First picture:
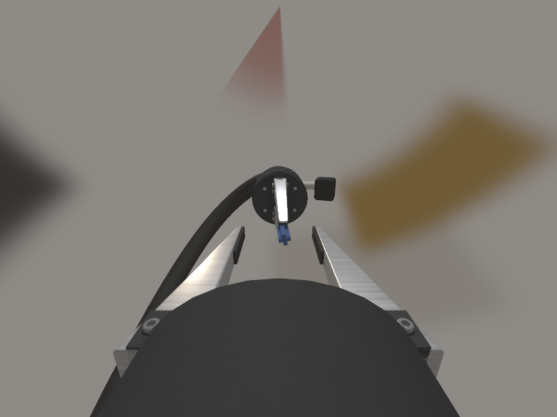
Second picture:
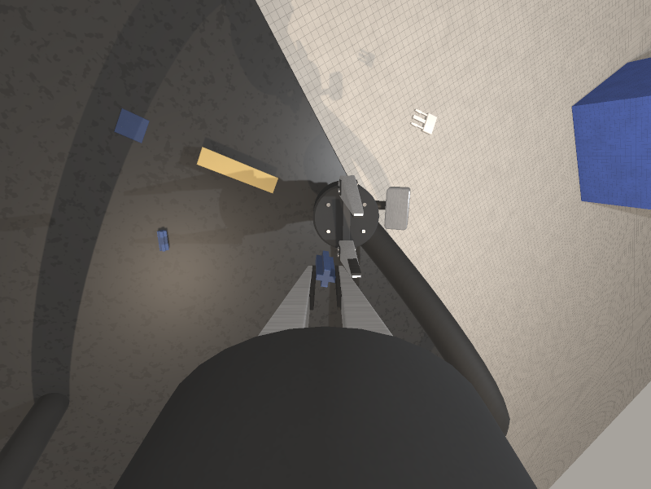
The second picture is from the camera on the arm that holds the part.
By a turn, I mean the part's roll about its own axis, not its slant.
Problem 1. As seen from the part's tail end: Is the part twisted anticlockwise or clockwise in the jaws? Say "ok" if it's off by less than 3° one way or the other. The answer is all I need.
Clockwise
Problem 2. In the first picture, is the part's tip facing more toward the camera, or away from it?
Toward
